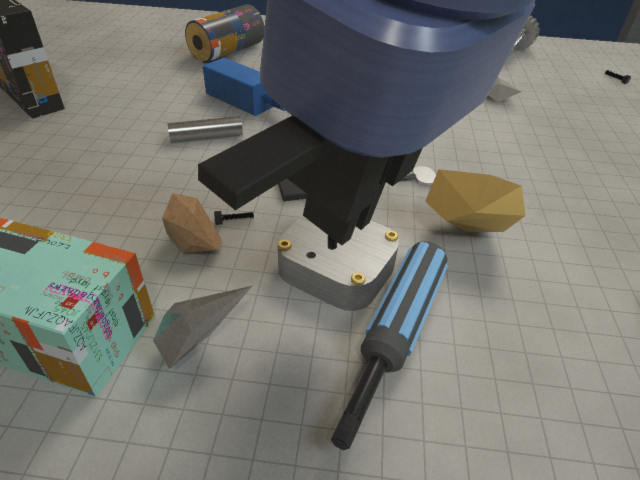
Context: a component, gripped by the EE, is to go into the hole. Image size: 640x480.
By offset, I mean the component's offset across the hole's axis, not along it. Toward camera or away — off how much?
9 mm toward the camera.

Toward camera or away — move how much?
9 mm away from the camera.

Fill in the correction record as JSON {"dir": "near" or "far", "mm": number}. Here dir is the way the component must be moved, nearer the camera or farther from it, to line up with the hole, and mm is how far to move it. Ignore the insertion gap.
{"dir": "far", "mm": 9}

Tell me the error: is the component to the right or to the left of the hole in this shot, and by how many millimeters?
To the right, 9 millimeters

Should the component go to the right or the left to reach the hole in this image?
The left

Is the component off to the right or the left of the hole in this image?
The right
